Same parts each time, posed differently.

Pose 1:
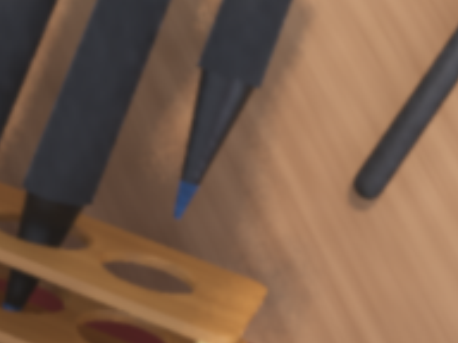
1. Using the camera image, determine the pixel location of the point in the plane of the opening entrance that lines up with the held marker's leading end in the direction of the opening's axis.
[157, 270]

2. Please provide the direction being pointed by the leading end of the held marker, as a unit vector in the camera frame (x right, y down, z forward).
[-0.33, 0.94, -0.11]

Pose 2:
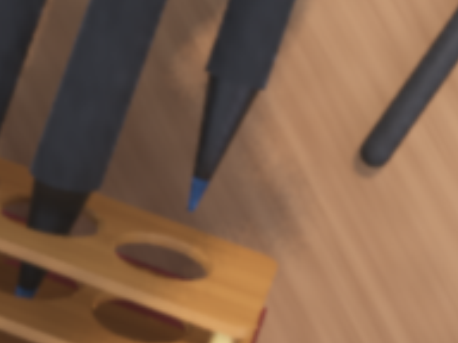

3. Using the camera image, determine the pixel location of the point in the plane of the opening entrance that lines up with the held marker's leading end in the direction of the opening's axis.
[181, 236]

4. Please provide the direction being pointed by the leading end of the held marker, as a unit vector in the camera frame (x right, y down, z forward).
[-0.32, 0.95, 0.00]

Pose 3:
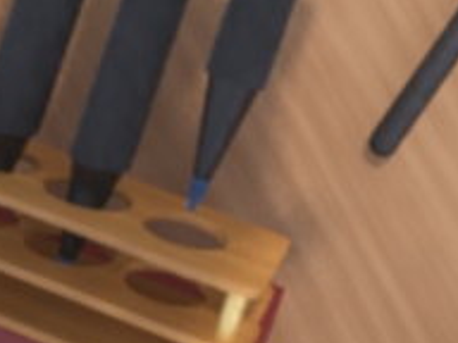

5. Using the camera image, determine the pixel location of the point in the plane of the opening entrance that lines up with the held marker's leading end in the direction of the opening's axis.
[183, 231]

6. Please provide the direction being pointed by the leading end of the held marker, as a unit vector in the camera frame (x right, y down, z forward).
[-0.32, 0.95, 0.00]

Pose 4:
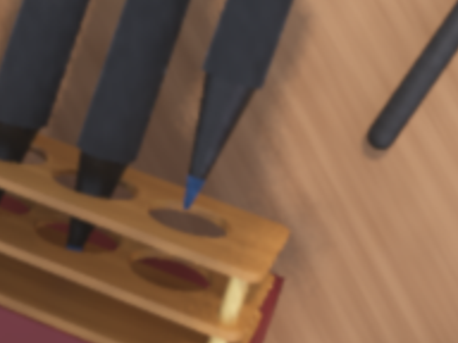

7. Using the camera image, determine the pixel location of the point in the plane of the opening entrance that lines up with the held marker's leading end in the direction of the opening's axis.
[180, 225]

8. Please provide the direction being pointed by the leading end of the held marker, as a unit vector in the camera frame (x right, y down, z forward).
[-0.33, 0.94, 0.00]

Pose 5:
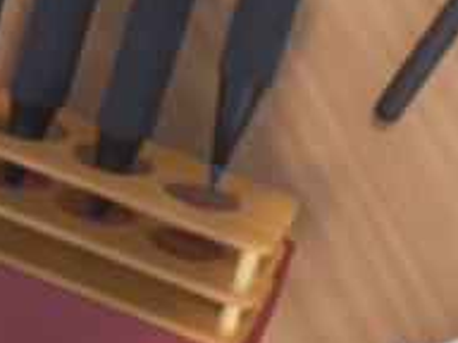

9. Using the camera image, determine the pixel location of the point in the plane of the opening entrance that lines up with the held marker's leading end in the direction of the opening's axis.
[210, 191]

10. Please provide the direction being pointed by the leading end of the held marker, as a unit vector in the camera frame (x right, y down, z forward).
[-0.31, 0.93, 0.19]

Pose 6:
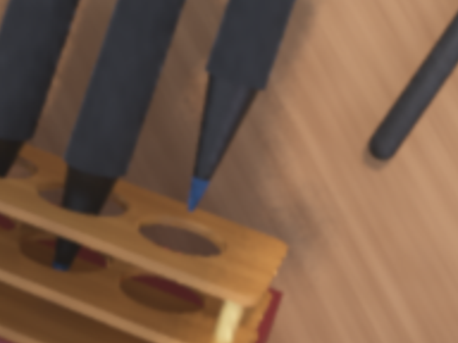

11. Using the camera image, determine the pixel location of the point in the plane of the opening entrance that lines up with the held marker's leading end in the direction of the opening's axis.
[182, 234]

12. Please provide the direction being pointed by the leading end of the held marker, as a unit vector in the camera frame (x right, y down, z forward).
[-0.32, 0.95, 0.00]

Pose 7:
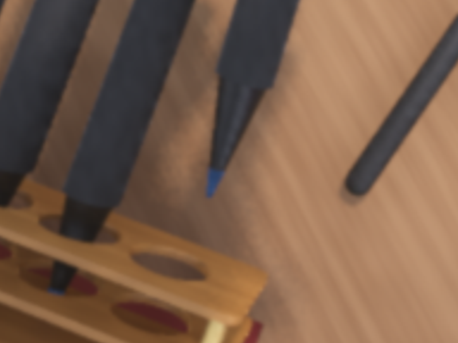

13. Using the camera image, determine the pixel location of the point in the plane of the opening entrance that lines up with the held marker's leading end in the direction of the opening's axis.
[183, 267]

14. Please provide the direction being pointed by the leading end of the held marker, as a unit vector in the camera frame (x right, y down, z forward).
[-0.30, 0.94, 0.15]

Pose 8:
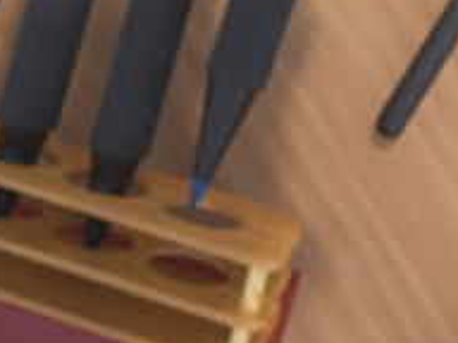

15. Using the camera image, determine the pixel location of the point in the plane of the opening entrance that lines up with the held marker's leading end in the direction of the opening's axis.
[188, 217]

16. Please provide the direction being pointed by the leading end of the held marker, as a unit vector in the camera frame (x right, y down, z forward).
[-0.32, 0.95, 0.00]
